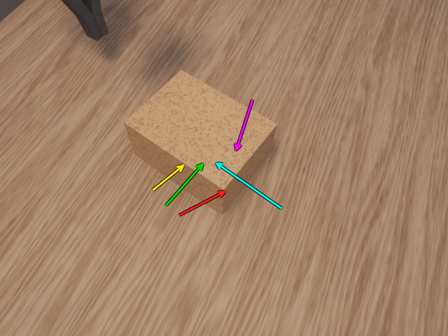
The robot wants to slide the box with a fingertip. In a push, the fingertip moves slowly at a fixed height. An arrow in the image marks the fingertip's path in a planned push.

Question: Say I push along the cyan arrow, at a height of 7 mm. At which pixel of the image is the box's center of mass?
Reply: (200, 140)

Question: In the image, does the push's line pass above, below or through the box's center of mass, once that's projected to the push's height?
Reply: Through it

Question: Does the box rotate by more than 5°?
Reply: No
